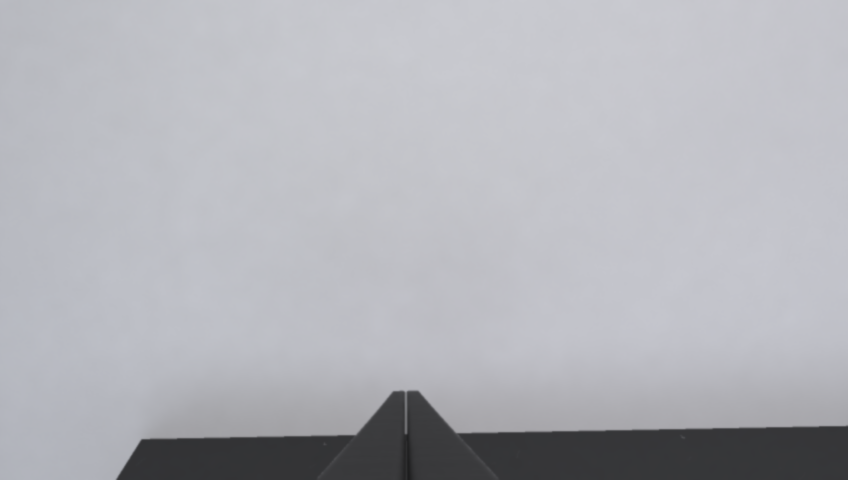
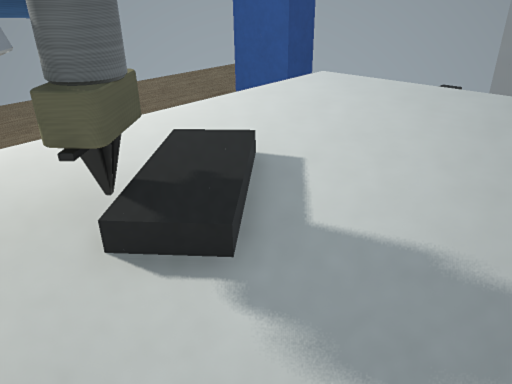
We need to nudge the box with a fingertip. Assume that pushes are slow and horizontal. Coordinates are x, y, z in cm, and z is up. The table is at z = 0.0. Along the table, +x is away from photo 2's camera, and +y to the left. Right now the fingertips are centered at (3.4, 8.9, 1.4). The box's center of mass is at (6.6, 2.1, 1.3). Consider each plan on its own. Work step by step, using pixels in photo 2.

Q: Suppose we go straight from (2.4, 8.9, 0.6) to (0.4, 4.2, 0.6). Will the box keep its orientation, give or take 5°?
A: Center of mass: (196, 177)
Path: (106, 207) to (159, 218)
Looking along the push, its line passes 6.5 cm right of the center of mass.
Pushing on the right turns it counterclockwise.
Answer: No.

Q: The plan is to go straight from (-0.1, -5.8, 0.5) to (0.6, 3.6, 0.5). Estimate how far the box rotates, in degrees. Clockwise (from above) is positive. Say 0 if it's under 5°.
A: Center of mass: (196, 177)
Path: (288, 222) to (168, 219)
Looking along the push, its line passes 6.1 cm left of the center of mass.
Pushing on the left turns it clockwise.
Answer: 27

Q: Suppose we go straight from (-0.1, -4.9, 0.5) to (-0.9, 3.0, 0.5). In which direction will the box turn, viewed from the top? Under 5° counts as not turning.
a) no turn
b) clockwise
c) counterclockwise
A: Center of mass: (196, 177)
Path: (276, 222) to (172, 229)
Looking along the push, its line passes 7.3 cm left of the center of mass.
Pushing on the left turns it clockwise.
Answer: b
